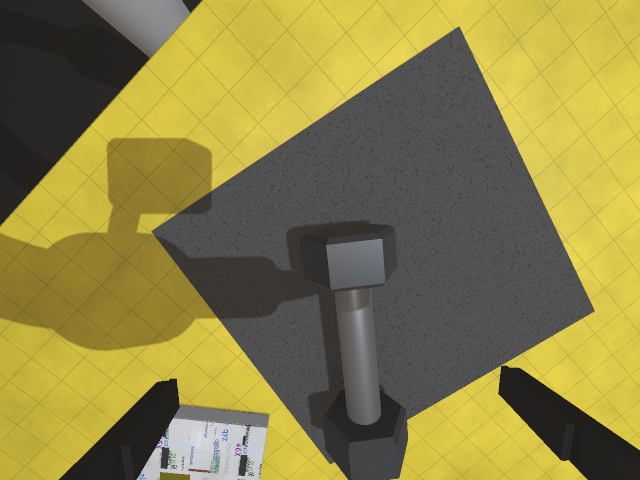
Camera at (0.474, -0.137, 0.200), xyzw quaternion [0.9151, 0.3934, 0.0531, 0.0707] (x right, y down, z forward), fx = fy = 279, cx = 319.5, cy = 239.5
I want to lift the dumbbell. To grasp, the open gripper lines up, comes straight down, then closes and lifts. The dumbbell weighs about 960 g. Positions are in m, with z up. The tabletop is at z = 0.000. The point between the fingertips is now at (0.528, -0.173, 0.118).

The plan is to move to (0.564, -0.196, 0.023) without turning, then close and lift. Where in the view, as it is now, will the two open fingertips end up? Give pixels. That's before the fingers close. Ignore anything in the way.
(259, 349) and (412, 344)

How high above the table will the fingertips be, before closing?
0.023 m

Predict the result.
It's held firmly, and lifts cleanly.

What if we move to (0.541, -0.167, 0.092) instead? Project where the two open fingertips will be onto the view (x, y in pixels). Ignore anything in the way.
(241, 359) and (487, 351)

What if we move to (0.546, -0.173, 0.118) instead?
(221, 427) and (530, 413)

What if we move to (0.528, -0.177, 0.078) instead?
(211, 337) and (434, 330)

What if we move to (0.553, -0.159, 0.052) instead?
(283, 323) and (466, 317)

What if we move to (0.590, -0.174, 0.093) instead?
(309, 442) and (540, 431)

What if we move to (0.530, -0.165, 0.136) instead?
(175, 429) and (573, 411)
